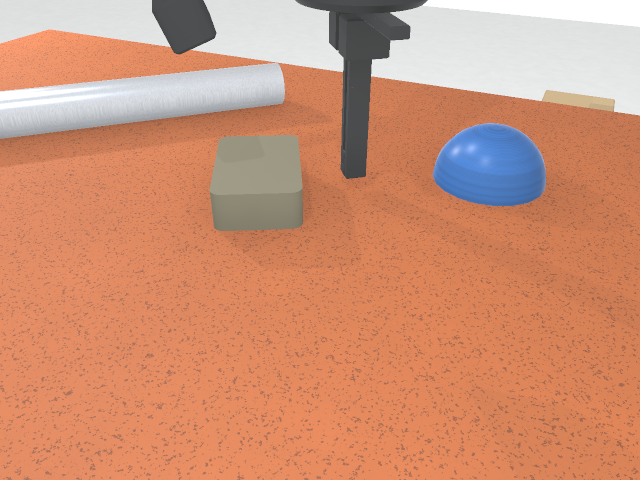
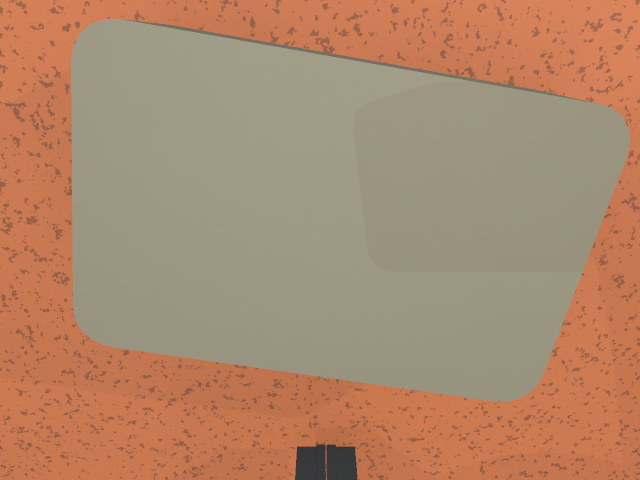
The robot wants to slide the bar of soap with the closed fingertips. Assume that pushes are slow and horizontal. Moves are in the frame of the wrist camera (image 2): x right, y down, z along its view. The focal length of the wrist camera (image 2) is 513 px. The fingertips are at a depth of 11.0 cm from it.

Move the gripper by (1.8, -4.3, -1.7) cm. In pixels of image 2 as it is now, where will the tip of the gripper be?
(424, 271)

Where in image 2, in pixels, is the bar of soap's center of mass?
(332, 213)

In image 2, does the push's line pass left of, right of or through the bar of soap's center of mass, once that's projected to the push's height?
Right of it

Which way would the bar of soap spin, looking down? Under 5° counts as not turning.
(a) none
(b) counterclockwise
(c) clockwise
b

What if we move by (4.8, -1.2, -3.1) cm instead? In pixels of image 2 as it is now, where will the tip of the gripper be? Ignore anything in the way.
(637, 475)
